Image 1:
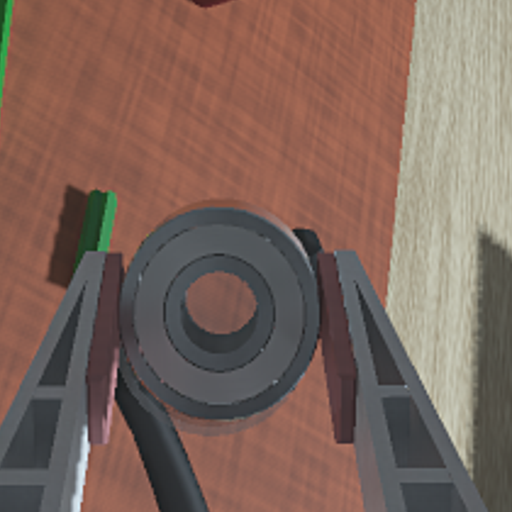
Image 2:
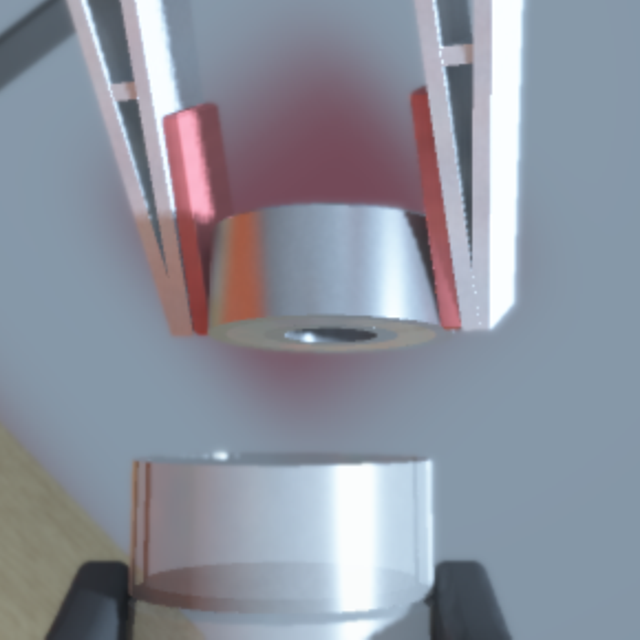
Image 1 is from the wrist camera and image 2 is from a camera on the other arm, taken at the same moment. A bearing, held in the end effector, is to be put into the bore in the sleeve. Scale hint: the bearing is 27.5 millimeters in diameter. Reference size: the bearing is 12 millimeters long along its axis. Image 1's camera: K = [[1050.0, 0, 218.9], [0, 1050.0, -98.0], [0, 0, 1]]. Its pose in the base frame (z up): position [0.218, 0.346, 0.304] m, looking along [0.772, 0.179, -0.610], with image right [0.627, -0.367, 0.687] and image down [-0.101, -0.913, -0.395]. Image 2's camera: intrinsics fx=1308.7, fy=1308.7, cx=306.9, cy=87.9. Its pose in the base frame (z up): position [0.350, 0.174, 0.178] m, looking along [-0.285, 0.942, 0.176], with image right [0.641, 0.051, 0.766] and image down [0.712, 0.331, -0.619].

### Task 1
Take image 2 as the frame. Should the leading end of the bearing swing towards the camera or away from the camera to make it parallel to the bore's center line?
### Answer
away
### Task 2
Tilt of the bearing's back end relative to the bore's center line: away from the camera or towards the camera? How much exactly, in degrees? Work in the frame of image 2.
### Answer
6° away
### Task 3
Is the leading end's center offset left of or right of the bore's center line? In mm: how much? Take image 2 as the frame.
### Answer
5.2 mm right
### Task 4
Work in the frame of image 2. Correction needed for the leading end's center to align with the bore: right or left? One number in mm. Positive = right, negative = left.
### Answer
-5.2
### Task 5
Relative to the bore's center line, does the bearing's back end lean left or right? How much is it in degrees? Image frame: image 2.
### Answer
0°
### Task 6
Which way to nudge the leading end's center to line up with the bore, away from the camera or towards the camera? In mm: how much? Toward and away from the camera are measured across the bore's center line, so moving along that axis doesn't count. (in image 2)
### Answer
8.0 mm towards
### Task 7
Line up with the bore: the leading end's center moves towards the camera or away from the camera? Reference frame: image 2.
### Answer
towards
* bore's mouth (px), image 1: (212, 334)
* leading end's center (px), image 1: (221, 296)
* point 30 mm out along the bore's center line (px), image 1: (211, 411)
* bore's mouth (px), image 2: (282, 458)
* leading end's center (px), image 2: (330, 335)
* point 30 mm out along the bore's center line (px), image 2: (283, 171)
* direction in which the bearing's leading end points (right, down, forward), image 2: [-0.01, 0.94, -0.33]
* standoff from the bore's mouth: 12.9 mm
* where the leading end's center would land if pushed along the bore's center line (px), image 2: (331, 455)
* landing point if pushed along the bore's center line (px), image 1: (221, 272)
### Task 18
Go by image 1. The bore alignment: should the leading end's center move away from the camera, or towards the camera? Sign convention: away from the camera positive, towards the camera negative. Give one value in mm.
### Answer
9.5
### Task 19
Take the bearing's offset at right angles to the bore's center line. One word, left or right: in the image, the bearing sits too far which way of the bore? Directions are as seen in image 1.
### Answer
right
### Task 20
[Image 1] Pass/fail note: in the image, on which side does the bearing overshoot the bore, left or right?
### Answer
Right
